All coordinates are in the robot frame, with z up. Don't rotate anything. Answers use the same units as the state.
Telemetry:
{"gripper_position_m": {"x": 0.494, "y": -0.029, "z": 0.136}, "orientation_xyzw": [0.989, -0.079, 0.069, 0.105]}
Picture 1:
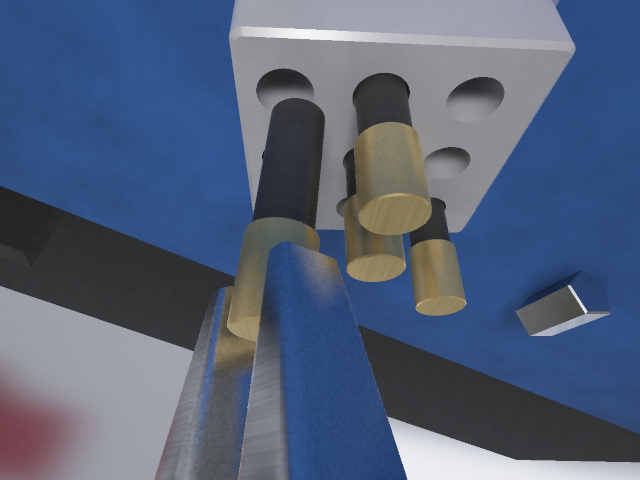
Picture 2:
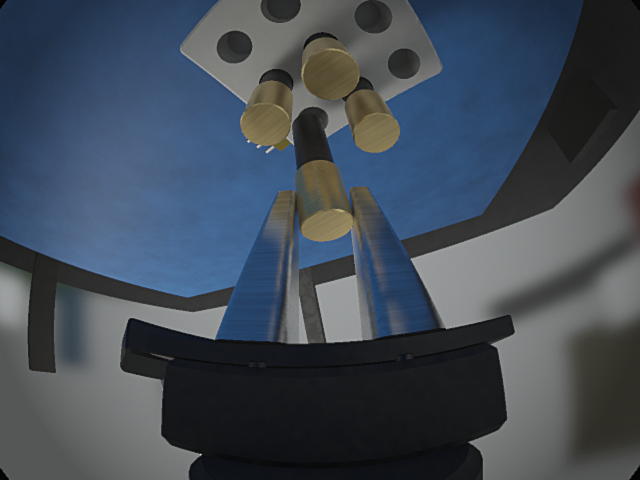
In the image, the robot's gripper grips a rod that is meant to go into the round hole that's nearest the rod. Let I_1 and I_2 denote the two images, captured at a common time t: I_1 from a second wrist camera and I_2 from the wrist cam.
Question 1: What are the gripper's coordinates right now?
{"x": 0.494, "y": -0.029, "z": 0.136}
